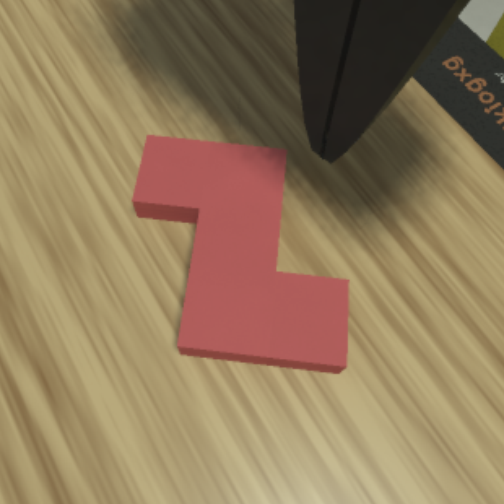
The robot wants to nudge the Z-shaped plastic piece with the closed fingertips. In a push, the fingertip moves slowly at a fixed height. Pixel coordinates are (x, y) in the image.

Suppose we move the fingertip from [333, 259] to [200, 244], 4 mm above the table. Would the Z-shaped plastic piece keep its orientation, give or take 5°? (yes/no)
yes
